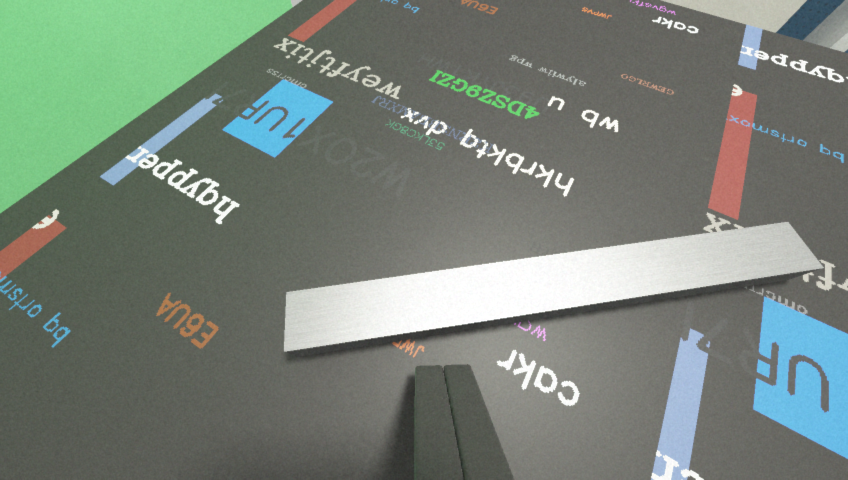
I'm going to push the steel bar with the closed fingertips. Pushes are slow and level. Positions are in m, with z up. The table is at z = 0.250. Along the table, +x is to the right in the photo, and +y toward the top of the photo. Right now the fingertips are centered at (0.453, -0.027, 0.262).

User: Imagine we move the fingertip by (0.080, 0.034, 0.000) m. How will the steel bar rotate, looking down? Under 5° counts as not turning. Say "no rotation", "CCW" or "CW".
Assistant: no rotation

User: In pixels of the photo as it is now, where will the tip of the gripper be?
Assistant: (615, 296)

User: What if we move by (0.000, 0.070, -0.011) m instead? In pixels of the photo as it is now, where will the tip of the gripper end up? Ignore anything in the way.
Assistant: (438, 236)
